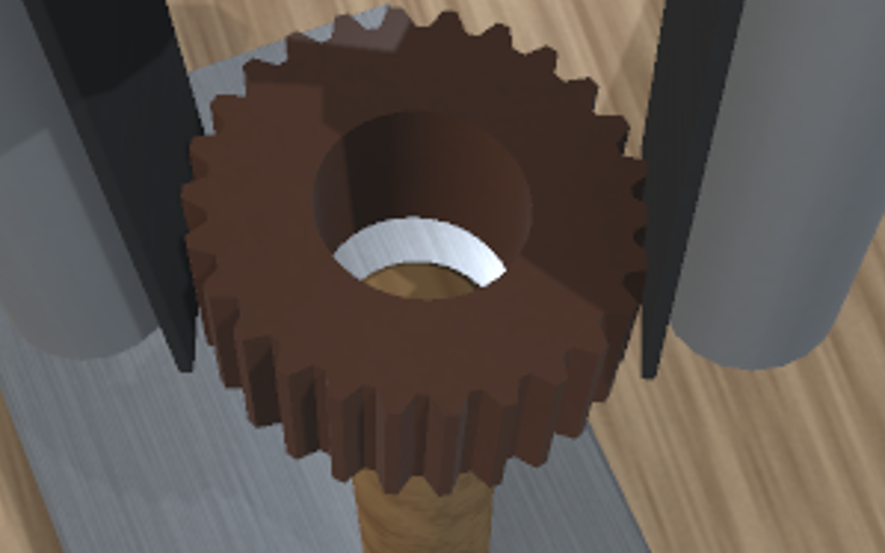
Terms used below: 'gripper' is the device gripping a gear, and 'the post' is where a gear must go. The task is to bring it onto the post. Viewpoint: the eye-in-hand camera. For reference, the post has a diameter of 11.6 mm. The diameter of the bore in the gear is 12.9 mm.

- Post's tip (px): (417,329)
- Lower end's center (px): (417,302)
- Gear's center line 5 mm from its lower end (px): (420,249)
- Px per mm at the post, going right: 15.1
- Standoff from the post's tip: 1.1 mm
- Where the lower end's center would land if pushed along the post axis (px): (418,313)
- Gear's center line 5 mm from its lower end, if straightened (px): (415,251)
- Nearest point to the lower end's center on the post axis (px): (416,319)
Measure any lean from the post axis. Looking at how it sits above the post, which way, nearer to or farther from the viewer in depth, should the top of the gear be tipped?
Toward the viewer
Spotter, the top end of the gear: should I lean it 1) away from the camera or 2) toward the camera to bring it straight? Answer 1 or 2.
2
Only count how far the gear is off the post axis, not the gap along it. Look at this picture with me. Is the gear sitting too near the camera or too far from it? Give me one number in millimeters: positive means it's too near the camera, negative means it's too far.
-1.2 mm
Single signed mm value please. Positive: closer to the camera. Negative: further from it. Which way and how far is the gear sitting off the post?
-1.2
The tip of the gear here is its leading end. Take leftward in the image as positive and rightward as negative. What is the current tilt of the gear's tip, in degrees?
3.5°
